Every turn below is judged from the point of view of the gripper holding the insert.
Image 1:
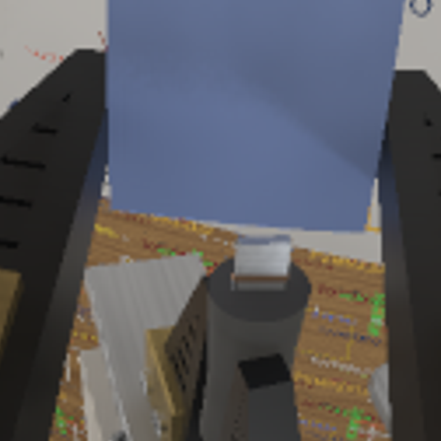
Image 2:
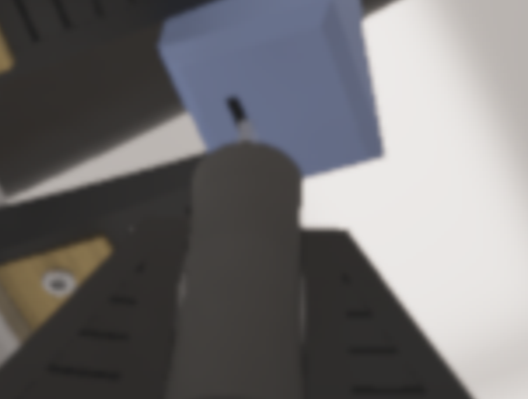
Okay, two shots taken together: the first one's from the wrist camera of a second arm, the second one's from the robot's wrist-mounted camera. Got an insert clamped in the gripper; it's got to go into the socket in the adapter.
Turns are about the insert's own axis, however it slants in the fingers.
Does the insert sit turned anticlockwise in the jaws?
Yes
